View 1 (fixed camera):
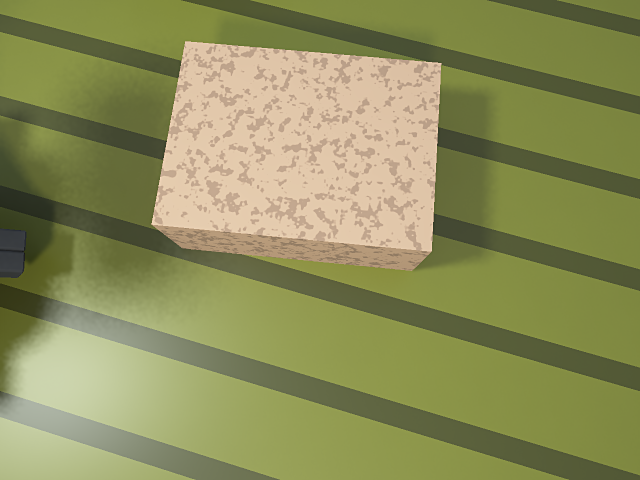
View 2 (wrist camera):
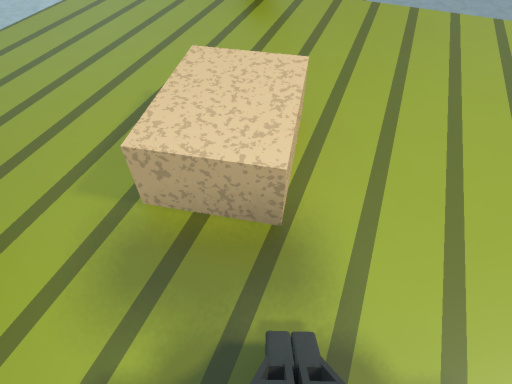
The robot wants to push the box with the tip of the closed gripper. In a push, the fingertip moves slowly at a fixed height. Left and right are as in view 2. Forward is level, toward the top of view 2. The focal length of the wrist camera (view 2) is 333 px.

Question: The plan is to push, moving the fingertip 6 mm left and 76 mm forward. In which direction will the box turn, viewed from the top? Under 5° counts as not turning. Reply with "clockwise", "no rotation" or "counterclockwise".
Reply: counterclockwise

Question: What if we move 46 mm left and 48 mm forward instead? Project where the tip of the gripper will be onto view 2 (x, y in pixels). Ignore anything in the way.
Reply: (169, 224)

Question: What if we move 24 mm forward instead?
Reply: (285, 277)

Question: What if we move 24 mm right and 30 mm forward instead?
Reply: (349, 264)
